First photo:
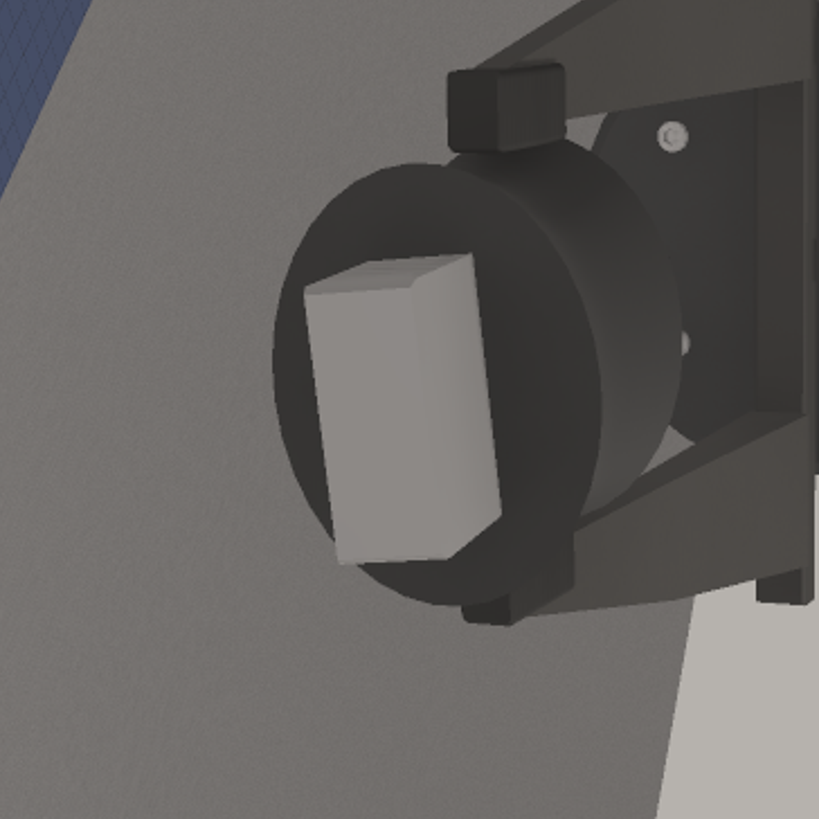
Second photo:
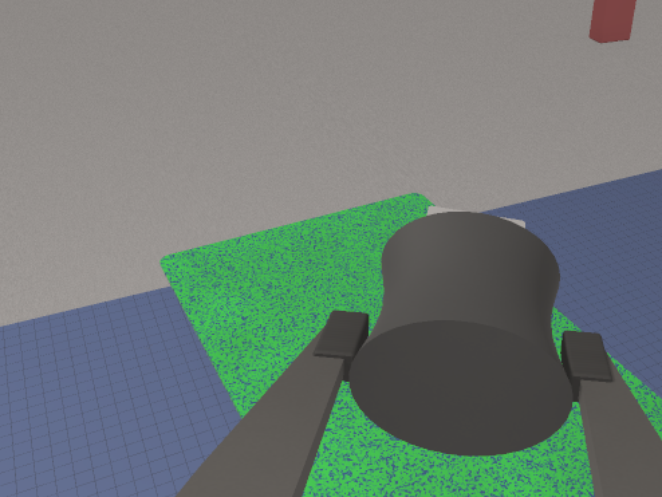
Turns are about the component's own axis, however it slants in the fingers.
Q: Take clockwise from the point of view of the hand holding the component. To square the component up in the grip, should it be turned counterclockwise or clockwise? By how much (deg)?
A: 5° counterclockwise
